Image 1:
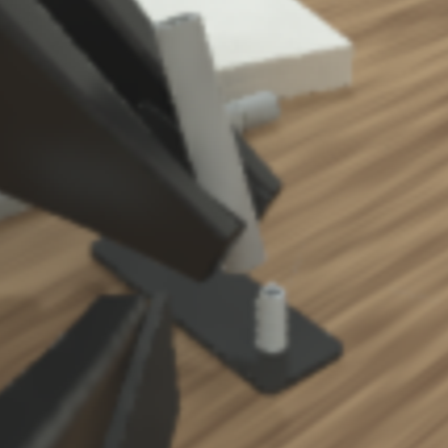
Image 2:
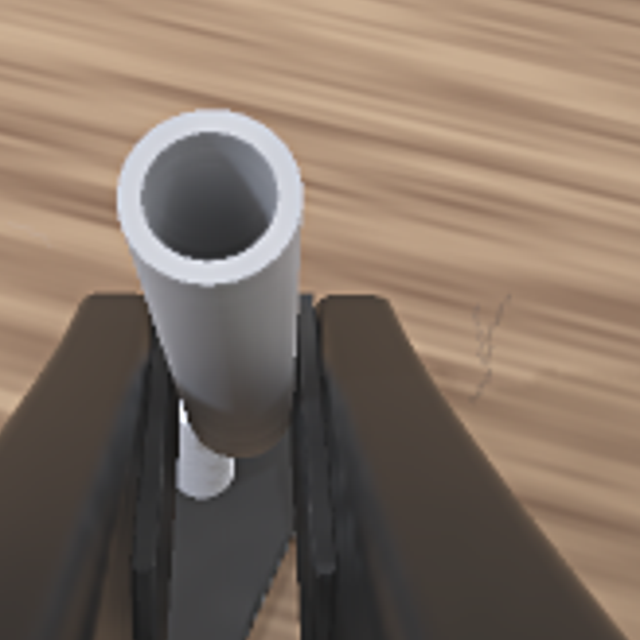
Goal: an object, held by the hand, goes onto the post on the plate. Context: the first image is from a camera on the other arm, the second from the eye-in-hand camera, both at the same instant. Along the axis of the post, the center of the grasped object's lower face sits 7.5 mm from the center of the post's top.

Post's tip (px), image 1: [272, 291]
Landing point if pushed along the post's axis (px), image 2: [239, 448]
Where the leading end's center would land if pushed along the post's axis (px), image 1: [245, 295]
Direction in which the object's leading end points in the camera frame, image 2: [0.03, 0.24, 0.97]
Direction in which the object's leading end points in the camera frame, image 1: [0.19, 0.85, 0.50]
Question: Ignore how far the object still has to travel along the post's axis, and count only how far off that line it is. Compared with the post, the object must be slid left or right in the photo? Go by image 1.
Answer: Right
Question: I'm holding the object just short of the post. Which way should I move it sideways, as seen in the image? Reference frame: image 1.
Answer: Right.
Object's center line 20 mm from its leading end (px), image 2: [230, 345]
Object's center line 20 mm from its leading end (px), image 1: [217, 167]
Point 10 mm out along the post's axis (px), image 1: [272, 249]
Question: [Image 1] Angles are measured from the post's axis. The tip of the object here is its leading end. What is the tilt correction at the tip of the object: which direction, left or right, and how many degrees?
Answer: Left, 14°
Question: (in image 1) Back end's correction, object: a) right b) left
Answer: a
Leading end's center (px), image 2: [239, 406]
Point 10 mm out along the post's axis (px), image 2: [197, 345]
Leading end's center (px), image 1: [244, 263]
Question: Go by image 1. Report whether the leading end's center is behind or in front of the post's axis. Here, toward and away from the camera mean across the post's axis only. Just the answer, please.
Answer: In front
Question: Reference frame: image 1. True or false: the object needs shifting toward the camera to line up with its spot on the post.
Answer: False
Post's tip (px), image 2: [200, 404]
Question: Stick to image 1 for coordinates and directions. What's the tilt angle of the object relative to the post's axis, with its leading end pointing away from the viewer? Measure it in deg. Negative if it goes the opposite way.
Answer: -10
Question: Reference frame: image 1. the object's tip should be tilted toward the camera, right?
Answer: no
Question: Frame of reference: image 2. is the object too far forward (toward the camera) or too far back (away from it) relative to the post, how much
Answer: too far forward, 4.3 mm
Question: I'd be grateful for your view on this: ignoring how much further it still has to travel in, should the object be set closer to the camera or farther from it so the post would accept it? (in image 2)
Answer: farther
